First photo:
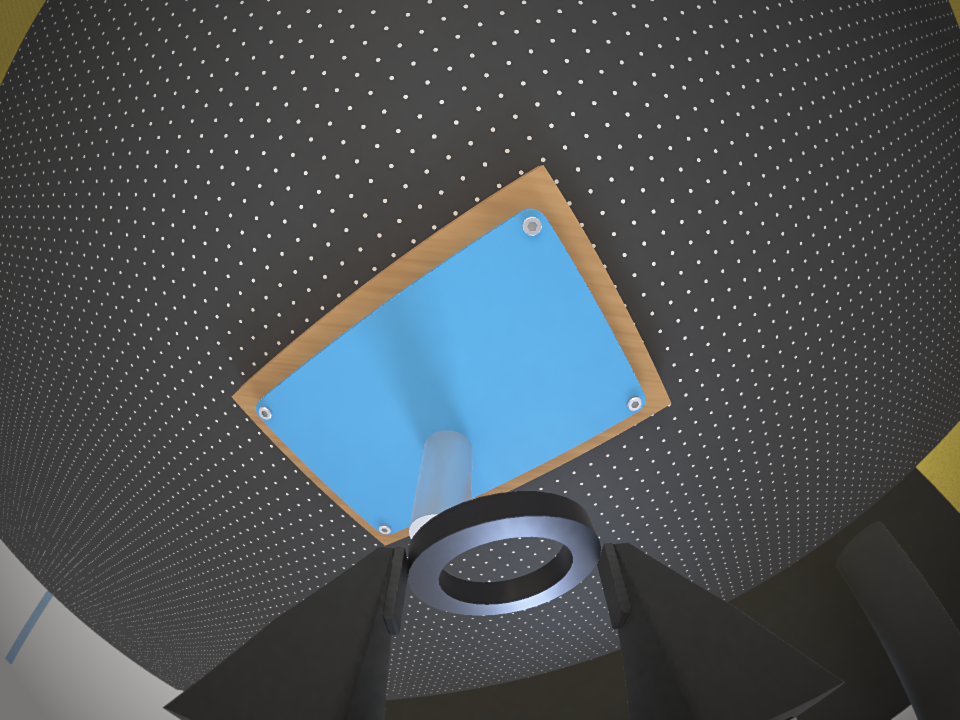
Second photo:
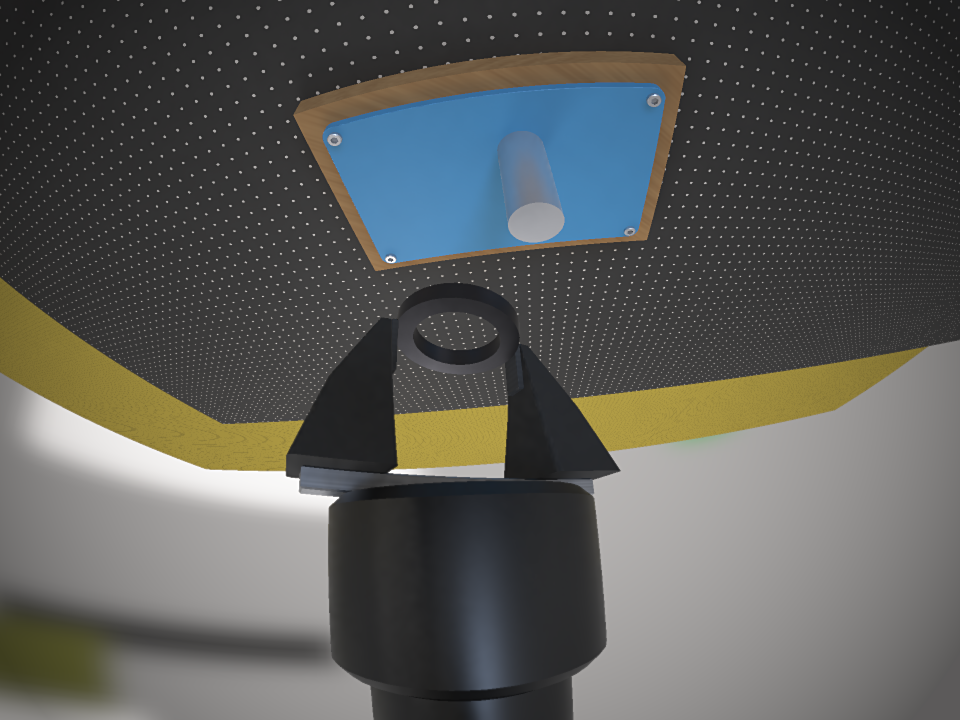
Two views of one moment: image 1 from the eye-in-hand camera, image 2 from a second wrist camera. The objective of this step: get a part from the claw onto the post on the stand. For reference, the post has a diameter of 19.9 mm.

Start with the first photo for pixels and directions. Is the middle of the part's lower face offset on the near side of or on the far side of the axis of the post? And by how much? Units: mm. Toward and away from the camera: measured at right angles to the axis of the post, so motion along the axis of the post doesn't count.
near side, 29.8 mm

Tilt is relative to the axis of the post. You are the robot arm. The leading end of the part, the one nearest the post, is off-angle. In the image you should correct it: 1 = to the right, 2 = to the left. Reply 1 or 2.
1

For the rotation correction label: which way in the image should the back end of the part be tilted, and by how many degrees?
Left, 8°

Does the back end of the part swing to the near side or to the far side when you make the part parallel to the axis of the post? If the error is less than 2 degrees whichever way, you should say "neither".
near side

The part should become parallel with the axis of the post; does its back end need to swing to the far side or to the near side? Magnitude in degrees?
near side, 5 degrees
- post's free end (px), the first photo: (439, 535)
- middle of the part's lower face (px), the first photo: (501, 550)
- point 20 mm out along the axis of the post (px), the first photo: (434, 585)
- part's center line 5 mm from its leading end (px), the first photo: (505, 569)
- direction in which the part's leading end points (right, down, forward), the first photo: [-0.13, -0.50, 0.86]
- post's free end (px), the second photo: (536, 223)
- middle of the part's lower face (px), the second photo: (457, 325)
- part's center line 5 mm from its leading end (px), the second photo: (456, 337)
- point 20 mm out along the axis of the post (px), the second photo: (544, 267)
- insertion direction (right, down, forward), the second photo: [-0.05, -0.90, 0.44]
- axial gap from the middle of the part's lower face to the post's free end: 29.2 mm
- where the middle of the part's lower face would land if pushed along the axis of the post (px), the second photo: (455, 259)
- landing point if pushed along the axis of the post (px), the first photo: (497, 468)
